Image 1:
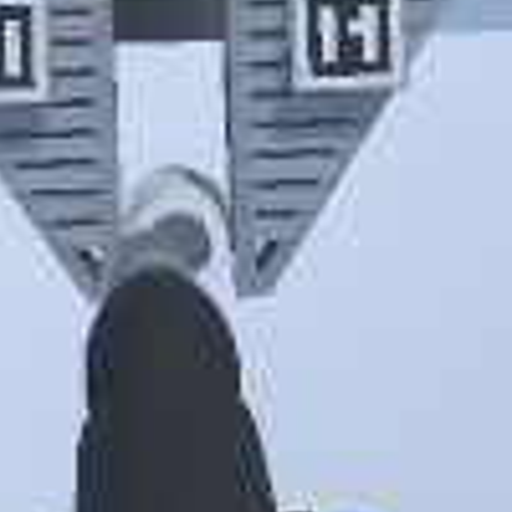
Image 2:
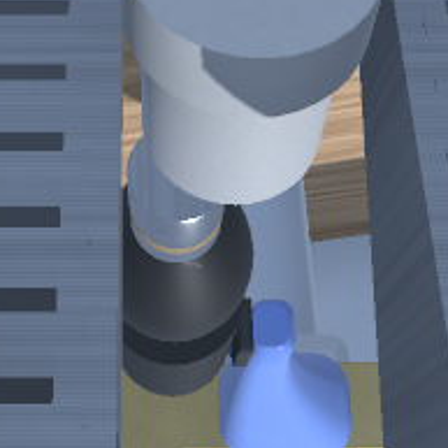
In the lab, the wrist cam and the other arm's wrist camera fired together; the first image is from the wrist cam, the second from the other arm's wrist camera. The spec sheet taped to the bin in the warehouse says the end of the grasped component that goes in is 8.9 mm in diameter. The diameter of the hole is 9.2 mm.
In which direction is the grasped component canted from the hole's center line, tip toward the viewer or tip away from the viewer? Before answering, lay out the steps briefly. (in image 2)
Tip at (177, 171)
50 mm back along its center line: (173, 279)
If it were straight, that would be at (166, 359)
The difference has a component of 77.6 px away from the viewer
At about 8.26 px/mm, that's 77.6 / 8.26 = 9.4 mm
Its back end leans asin(9.4 / 50) = 11° that way, so its tip points toward the viewer
So: toward
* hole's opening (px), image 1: (179, 245)
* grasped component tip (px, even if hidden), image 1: (151, 259)
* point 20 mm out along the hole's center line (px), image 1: (182, 268)
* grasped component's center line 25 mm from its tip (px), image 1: (158, 333)
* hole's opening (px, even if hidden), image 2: (230, 121)
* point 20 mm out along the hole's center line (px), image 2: (217, 224)
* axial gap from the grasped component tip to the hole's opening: 9.6 mm
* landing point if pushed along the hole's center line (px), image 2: (181, 117)
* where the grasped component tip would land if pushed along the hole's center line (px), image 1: (151, 249)
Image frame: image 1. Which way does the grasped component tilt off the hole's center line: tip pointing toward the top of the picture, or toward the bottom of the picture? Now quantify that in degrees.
11° up
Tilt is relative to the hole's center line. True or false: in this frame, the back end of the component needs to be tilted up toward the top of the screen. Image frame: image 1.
True
